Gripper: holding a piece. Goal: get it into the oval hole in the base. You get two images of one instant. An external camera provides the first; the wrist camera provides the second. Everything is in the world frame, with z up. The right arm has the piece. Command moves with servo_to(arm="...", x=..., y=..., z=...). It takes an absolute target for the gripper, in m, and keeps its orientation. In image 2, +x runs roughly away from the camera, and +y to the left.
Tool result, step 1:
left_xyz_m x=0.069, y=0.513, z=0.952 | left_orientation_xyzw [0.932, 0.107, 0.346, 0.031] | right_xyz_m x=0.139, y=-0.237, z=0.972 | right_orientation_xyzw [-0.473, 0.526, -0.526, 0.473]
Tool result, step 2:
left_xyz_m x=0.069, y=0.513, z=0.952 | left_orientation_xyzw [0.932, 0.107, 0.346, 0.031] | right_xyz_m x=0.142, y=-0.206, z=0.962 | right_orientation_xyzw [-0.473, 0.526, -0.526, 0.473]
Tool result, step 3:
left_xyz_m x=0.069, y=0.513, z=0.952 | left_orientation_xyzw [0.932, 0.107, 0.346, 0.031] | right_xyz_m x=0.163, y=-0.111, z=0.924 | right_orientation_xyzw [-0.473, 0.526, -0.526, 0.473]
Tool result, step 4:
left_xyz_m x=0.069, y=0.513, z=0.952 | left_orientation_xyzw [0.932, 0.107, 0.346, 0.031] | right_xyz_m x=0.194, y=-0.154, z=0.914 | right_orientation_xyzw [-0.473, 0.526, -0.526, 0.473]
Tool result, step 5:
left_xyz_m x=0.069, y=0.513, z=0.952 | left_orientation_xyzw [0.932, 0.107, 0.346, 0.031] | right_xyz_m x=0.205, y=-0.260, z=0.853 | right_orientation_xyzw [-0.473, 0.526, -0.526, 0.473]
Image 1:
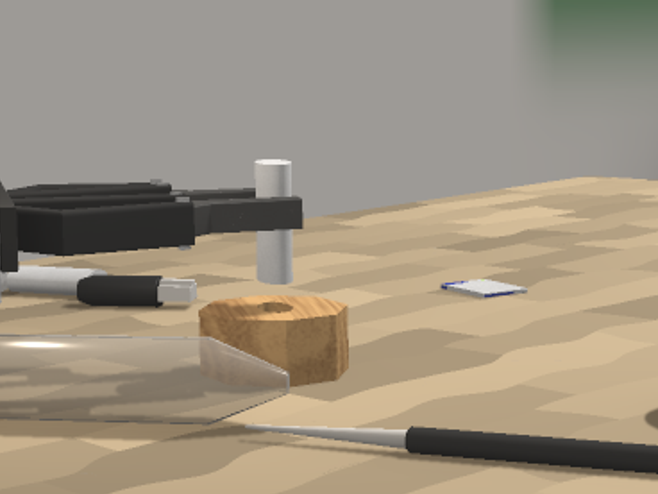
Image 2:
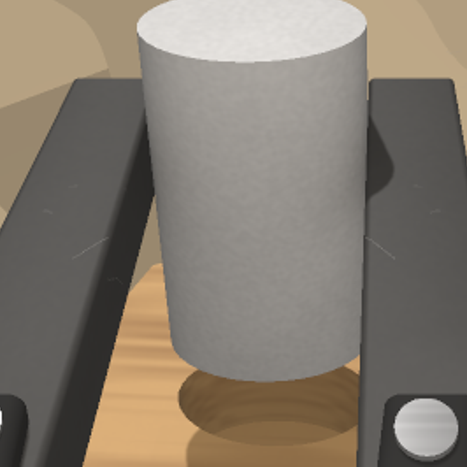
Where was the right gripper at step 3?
x=0.163, y=-0.111, z=0.924
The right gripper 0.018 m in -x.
servo_to(arm="right", x=0.187, y=-0.260, z=0.853)
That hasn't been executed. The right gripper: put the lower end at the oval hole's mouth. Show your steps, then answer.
Now at x=0.205, y=-0.260, z=0.853
Move by x=0.000, y=0.000, z=-0.010
x: 0.205 + 0.000 = 0.205
y: -0.260 + 0.000 = -0.260
z: 0.853 - 0.010 = 0.843
Answer: servo_to(arm="right", x=0.205, y=-0.260, z=0.843)
